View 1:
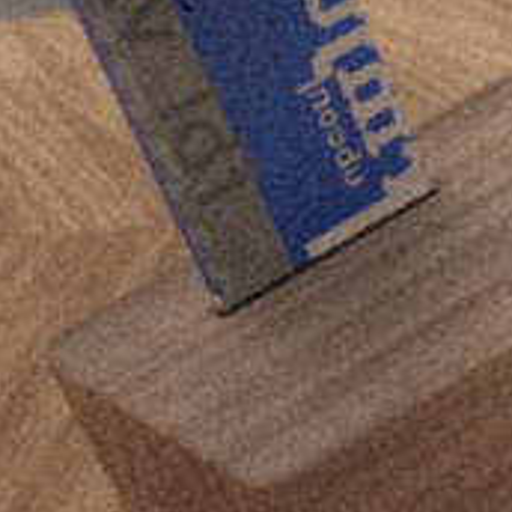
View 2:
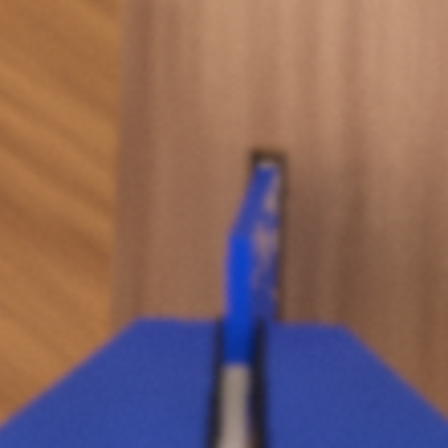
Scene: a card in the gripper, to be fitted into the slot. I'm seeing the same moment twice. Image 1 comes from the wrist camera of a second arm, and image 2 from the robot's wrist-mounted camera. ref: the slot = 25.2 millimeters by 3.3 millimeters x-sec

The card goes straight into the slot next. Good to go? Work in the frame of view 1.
Yes. It's lined up and straight, so guide it straight in.
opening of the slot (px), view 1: (330, 246)
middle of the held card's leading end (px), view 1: (327, 247)
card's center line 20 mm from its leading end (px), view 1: (240, 51)
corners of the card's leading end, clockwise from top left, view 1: (216, 307), (424, 185), (434, 188), (225, 311)
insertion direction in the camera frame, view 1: [0.31, 0.78, 0.55]
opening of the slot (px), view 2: (264, 271)
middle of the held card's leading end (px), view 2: (265, 275)
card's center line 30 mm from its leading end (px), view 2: (237, 378)
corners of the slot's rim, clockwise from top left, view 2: (252, 152), (283, 154), (275, 390), (244, 388)
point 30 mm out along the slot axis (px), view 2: (236, 372)
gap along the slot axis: 0 mm
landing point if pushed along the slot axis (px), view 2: (265, 275)
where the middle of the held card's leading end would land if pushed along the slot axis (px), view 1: (327, 248)
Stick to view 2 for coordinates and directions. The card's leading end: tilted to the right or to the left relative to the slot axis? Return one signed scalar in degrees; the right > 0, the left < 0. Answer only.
0.1
